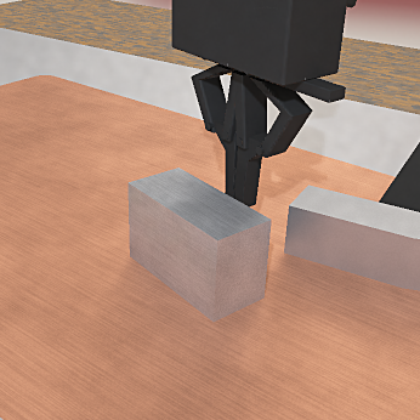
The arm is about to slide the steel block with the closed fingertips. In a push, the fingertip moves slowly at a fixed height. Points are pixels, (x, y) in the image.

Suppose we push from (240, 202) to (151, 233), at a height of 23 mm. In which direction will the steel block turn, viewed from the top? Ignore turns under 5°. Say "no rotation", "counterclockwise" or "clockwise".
counterclockwise
